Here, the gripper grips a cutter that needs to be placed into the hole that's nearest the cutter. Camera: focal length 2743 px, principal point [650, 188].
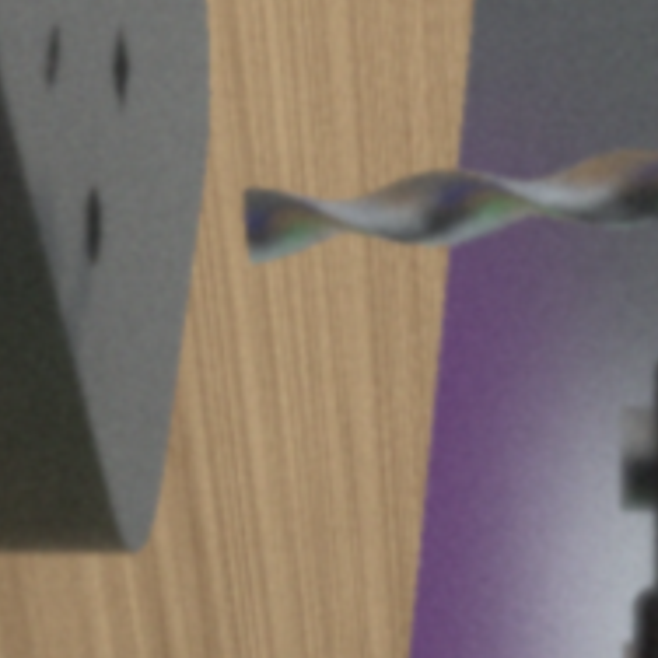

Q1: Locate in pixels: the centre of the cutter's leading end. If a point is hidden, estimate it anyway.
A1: [248, 226]

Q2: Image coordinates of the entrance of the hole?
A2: [93, 226]

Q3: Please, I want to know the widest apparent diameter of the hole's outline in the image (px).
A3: 80

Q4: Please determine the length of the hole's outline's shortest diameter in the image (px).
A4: 16

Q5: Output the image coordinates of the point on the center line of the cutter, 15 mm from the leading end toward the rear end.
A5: [474, 203]

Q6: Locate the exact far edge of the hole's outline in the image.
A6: [101, 226]

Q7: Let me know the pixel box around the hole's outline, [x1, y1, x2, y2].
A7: [85, 186, 101, 266]

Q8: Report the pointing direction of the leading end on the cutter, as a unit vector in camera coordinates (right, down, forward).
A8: [-0.99, 0.10, 0.08]

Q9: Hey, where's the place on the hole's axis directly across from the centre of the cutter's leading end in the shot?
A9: [248, 226]

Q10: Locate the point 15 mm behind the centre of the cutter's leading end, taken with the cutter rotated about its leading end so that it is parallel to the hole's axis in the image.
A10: [477, 226]

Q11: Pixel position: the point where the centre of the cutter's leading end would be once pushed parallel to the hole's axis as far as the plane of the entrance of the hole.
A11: [93, 226]

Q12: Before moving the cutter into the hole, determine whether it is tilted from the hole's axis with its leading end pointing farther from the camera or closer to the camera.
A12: farther

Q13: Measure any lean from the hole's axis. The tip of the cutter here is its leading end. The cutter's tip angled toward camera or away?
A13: away

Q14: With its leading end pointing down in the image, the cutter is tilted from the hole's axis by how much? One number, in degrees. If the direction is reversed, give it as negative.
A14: 6

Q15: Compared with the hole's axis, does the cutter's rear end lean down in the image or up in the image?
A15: up
